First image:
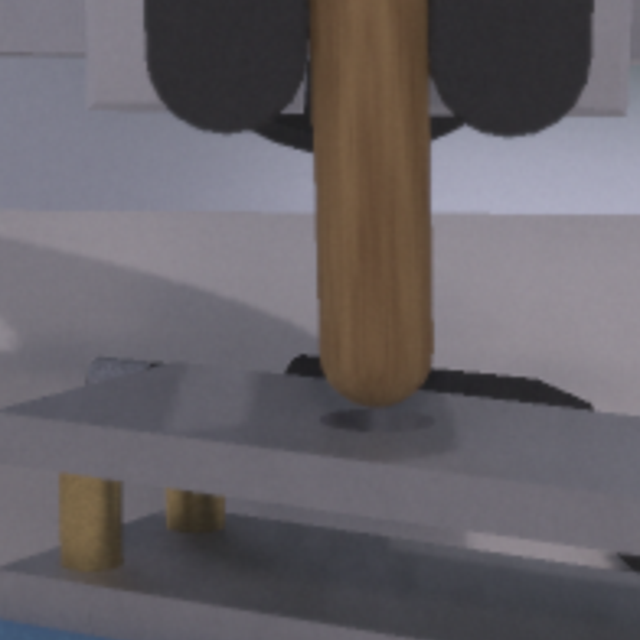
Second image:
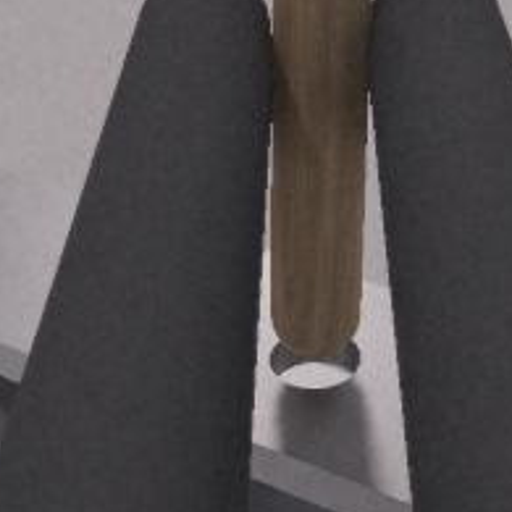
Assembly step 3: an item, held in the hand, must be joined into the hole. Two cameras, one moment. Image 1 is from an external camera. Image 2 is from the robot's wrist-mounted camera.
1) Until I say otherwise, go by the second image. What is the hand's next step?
Swing the item's back end 2.1 degrees left, pivoting on its leading end. Then slide it straight in.
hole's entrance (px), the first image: (377, 420)
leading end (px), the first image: (377, 405)
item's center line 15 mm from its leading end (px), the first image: (373, 209)
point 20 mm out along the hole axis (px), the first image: (381, 158)
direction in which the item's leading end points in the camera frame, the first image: [0.03, 0.97, 0.25]
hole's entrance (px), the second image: (315, 357)
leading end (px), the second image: (314, 348)
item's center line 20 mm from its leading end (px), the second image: (318, 166)
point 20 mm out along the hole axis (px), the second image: (310, 175)
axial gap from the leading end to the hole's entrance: 1 mm
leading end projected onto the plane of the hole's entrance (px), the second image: (315, 357)
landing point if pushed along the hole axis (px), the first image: (377, 420)
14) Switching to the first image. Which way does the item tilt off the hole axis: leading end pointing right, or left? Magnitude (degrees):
2.2 degrees right
